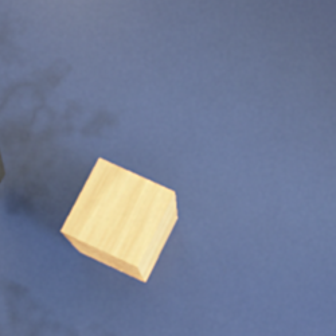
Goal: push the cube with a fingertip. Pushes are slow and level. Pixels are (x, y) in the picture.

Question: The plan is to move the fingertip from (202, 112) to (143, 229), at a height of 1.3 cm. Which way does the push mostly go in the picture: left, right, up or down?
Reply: down

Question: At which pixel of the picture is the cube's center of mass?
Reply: (123, 224)

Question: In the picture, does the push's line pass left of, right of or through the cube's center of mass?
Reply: Right of it

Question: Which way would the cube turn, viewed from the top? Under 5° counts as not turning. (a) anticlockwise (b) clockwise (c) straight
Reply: b
